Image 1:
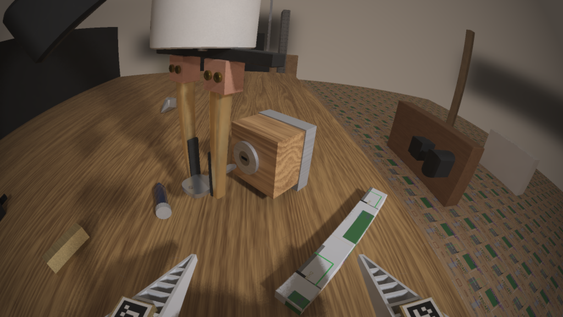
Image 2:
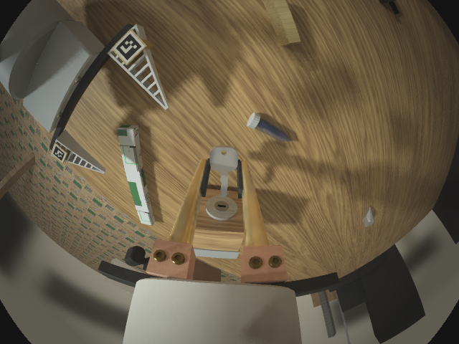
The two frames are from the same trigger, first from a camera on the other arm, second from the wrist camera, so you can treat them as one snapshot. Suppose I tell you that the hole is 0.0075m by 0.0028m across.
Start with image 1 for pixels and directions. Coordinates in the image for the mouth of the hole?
[244, 158]
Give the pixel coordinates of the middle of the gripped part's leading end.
[235, 165]
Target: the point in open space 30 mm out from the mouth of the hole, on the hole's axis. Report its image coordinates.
[214, 171]
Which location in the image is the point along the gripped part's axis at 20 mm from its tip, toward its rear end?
[217, 175]
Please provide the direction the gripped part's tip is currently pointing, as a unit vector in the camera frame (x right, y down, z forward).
[0.58, -0.34, 0.74]
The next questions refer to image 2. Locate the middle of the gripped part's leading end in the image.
[222, 196]
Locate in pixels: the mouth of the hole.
[221, 206]
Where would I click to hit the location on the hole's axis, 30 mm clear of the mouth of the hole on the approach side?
[226, 180]
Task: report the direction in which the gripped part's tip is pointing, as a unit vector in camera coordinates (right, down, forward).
[-0.04, 0.81, 0.58]
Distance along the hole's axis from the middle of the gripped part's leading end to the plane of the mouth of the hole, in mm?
9.7 mm
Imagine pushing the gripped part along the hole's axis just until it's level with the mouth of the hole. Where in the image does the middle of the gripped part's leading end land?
[221, 203]
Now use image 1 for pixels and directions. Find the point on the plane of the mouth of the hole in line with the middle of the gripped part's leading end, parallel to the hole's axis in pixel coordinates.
[244, 161]
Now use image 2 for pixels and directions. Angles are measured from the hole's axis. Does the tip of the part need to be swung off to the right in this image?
No.
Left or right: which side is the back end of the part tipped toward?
Left
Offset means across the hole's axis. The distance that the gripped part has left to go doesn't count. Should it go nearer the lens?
Yes
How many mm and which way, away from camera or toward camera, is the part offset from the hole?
3.0 mm away from the camera.
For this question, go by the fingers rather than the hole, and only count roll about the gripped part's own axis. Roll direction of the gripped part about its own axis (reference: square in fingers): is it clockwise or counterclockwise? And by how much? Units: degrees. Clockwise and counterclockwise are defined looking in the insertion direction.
Unclear from this view: somewhere between 19° clockwise and 14° counterclockwise. I'd look again from closer, or from another side.
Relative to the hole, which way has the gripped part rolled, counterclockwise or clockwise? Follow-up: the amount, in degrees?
Unclear from this view: probably between 25° clockwise and 8° counterclockwise. A closer look or another angle would help.
